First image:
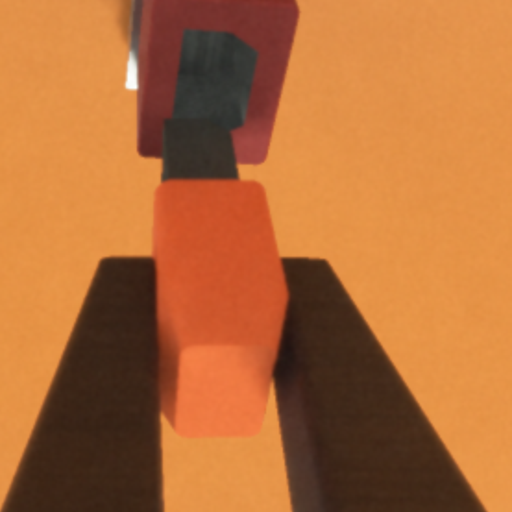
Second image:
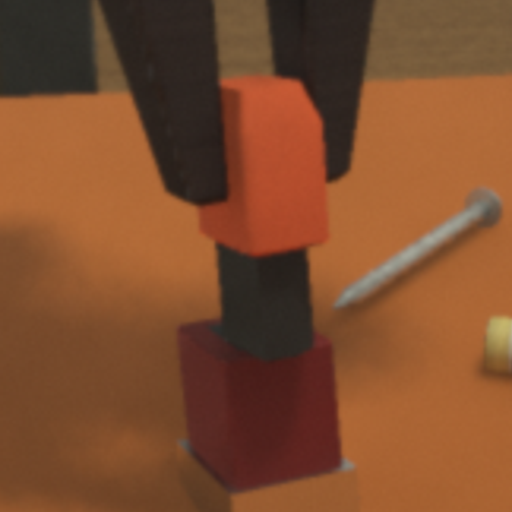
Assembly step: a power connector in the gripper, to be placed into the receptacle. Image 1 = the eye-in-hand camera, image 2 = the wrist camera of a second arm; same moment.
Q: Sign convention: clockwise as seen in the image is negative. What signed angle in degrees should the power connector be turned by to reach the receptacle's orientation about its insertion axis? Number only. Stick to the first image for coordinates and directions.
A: -4
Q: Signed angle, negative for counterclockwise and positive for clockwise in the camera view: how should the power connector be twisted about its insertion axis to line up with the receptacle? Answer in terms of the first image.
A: 4°
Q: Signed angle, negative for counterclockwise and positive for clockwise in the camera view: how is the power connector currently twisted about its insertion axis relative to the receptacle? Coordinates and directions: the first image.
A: -4°
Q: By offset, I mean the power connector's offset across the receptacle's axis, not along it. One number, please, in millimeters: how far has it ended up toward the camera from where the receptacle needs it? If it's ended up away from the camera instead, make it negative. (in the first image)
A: -11.7 mm
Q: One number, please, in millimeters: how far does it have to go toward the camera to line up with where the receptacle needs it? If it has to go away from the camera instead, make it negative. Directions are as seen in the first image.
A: +11.7 mm
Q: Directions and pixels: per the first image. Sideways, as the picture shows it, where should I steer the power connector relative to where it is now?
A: Further right
